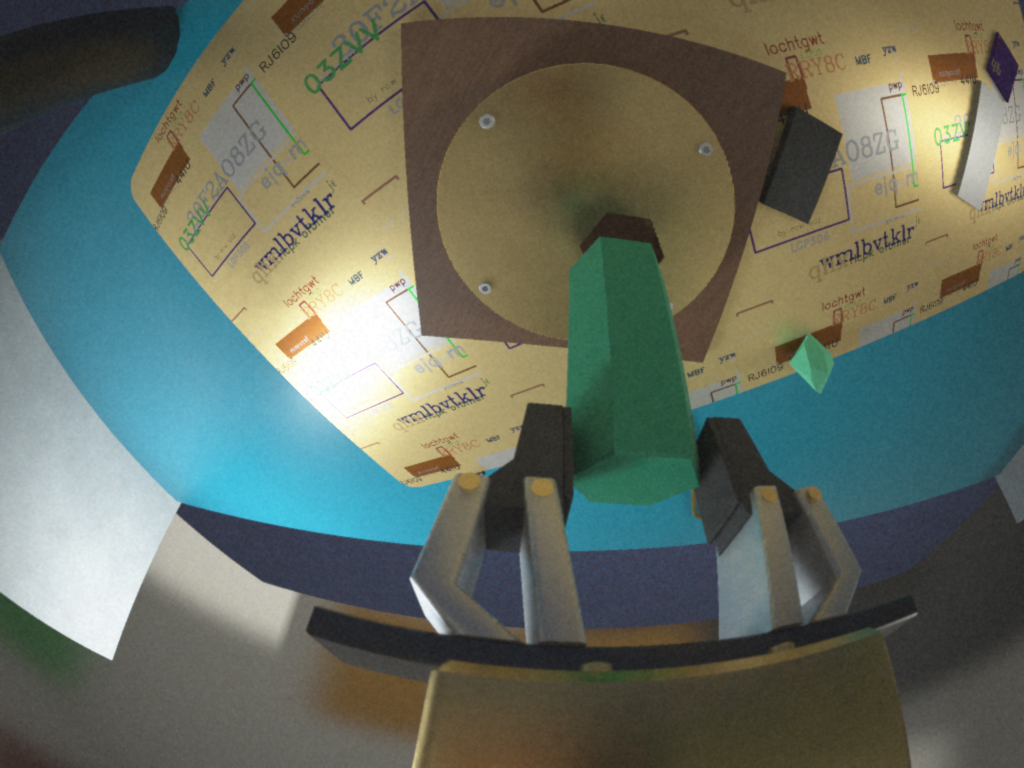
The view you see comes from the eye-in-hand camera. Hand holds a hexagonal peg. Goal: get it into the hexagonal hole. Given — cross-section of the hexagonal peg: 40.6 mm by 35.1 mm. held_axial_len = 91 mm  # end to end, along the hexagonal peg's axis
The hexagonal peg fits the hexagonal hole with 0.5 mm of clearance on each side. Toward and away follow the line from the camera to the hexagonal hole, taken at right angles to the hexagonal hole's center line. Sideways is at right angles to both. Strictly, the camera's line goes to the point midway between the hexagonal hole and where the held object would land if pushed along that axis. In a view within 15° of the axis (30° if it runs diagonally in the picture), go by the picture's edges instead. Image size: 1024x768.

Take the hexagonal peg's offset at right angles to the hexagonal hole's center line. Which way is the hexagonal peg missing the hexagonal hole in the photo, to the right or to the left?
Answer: It's missing it to the left.
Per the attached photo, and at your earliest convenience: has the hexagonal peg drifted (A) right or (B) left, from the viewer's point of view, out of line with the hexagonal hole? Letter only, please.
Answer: B
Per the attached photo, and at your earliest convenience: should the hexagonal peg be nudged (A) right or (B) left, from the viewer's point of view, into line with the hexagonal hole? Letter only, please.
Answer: A
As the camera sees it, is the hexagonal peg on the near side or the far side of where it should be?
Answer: the near side
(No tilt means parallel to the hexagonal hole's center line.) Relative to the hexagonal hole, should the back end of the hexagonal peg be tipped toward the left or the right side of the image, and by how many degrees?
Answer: Toward the right side, 5 degrees
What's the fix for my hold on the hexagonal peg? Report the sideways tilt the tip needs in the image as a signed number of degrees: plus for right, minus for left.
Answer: -5°
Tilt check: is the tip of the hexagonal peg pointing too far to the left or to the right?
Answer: right
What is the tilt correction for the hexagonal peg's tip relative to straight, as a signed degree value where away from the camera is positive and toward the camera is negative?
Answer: +10°
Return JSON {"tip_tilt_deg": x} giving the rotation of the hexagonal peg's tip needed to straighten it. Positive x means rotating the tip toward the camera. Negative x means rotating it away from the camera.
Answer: {"tip_tilt_deg": -10}
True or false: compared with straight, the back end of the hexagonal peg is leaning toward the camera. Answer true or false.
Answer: false
